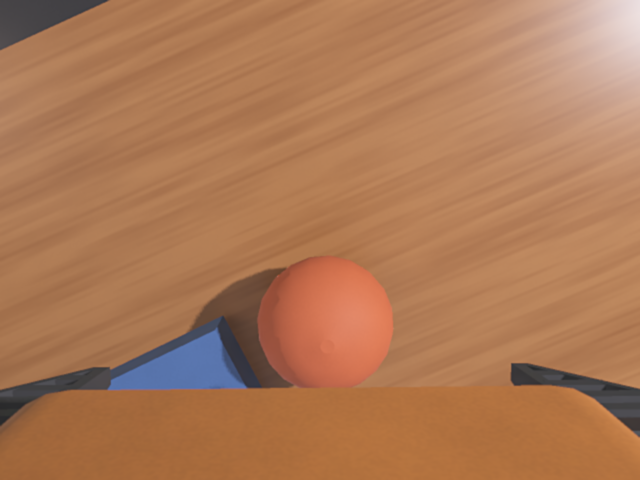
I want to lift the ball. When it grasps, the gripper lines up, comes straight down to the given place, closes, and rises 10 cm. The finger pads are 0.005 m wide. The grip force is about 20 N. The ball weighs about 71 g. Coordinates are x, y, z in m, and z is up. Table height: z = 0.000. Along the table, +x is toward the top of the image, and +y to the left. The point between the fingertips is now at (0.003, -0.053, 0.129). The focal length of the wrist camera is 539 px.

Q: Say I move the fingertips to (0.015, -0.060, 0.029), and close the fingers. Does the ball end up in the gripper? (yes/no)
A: no

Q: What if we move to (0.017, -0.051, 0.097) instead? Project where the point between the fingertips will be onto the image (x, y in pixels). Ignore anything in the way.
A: (303, 294)

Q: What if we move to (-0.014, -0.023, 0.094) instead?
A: (221, 381)
